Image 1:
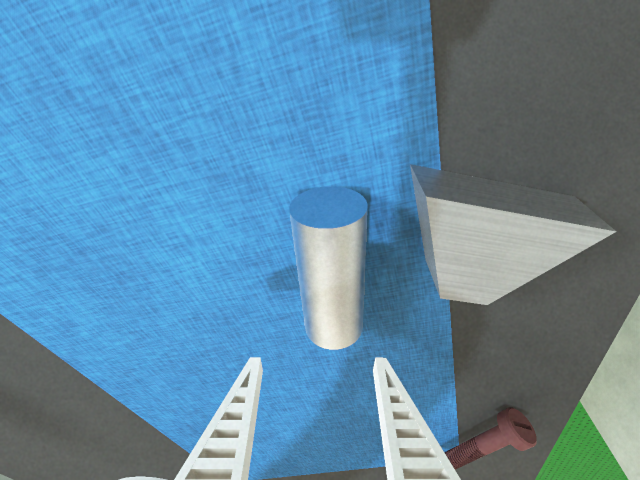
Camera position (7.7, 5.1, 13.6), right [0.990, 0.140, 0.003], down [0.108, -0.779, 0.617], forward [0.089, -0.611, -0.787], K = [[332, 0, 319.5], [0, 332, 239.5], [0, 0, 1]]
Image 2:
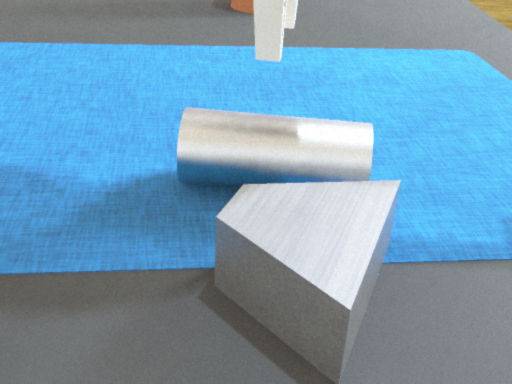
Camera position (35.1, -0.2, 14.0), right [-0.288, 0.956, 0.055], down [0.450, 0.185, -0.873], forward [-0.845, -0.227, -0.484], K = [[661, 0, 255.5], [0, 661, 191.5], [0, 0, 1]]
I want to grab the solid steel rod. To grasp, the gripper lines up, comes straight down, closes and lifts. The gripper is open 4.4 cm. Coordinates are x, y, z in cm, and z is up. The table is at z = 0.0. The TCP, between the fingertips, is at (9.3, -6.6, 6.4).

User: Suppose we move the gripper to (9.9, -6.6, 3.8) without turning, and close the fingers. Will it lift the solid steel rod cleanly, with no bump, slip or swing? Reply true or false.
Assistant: false

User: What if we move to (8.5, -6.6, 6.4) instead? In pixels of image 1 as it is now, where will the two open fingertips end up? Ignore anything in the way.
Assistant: (241, 362) and (354, 362)

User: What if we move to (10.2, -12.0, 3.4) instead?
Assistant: (281, 369) and (359, 369)

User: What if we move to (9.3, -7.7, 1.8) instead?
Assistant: (272, 295) and (357, 295)

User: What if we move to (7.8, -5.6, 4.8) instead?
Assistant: (230, 313) and (339, 313)
